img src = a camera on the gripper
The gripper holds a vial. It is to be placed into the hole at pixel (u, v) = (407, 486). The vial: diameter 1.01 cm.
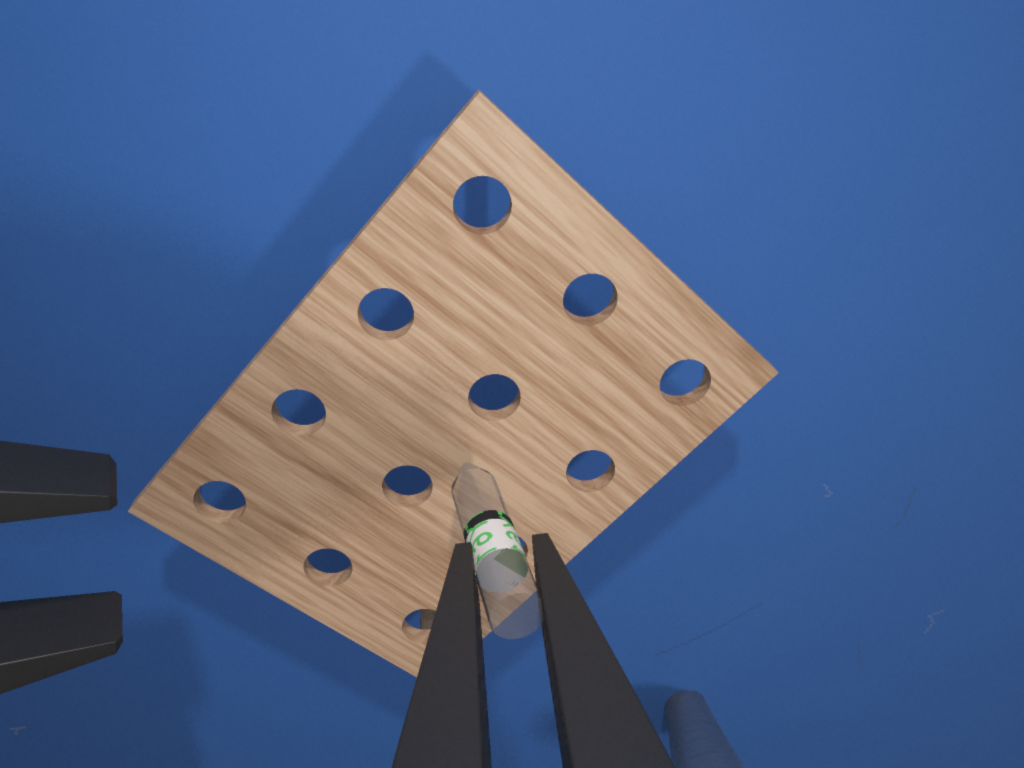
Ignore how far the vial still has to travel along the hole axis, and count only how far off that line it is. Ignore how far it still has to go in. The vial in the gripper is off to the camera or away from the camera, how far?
To the camera, 6.6 mm.

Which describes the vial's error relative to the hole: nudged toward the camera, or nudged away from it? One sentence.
It's nudged toward the camera.

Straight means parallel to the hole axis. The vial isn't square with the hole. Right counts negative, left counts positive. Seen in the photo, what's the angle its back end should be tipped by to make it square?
8°

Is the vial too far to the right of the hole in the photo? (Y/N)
Y

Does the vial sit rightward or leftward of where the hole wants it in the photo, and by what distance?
Rightward, 13.6 mm

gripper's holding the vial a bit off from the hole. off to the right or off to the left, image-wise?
to the right
